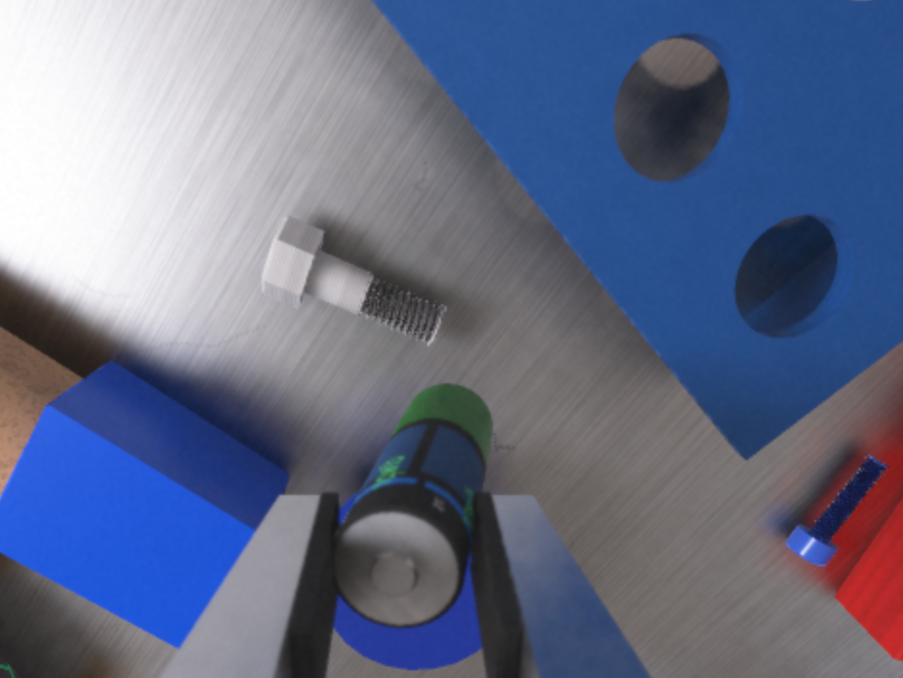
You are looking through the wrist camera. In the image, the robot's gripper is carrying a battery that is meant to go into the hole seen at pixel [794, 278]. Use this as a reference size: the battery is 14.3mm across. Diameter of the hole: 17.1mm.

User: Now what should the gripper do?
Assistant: Tilt the battery's rear end 9° right, pivoting on its leading end. Shift the battery 50.3 mm right and 22.2 mm up in the image. Then push it straight in.
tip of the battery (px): [448, 427]
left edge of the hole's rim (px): [736, 278]
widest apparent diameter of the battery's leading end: 89 px
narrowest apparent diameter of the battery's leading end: 86 px
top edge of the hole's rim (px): [808, 214]
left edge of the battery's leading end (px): [404, 425]
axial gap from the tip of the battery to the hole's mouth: 1.2 mm
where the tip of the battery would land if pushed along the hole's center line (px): [447, 425]
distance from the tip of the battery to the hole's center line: 55.0 mm
